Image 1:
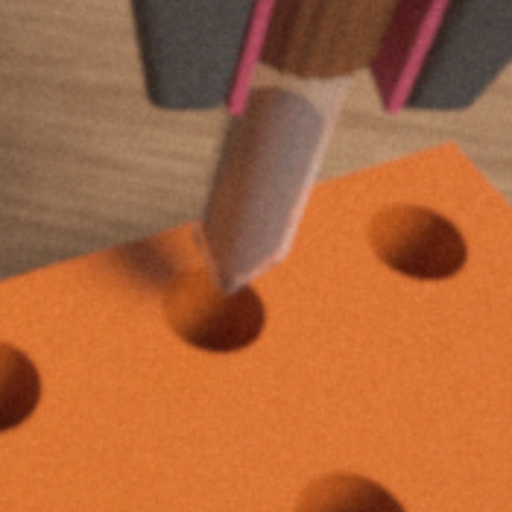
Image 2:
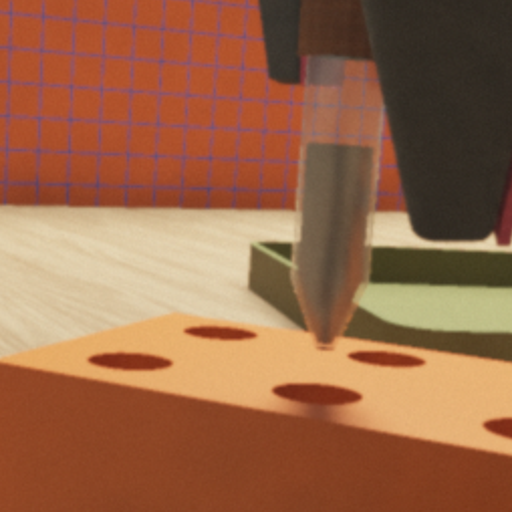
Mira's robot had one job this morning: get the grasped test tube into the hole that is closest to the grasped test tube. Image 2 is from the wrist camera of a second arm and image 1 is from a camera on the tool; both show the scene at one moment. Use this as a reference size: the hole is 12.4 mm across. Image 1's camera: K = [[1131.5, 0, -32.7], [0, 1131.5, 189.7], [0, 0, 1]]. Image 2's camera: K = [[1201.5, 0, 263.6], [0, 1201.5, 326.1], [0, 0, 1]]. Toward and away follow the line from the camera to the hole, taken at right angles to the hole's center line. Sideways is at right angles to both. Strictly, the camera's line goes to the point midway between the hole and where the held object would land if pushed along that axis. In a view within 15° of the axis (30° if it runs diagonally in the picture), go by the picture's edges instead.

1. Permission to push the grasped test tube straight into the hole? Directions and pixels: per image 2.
Yes. It's lined up and straight, so slide it straight in.
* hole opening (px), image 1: [213, 309]
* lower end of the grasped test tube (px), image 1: [224, 284]
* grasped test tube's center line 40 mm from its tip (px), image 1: [310, 15]
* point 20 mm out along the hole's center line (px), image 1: [247, 200]
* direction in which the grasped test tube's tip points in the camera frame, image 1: [-0.02, 0.65, 0.76]
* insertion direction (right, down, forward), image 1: [-0.02, 0.65, 0.76]
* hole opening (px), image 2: [317, 393]
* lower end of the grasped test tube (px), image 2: [324, 348]
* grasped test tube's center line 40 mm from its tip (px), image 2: [348, 43]
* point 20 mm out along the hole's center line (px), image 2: [328, 246]
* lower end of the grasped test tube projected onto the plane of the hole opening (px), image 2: [320, 392]
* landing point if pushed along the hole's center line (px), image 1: [214, 314]

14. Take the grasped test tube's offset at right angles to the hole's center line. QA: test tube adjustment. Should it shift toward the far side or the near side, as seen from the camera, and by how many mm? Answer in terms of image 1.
Far side, 1 mm

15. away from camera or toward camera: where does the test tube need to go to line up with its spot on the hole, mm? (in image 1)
away from camera, 1 mm

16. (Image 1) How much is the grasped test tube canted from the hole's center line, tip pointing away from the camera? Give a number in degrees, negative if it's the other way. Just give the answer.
0
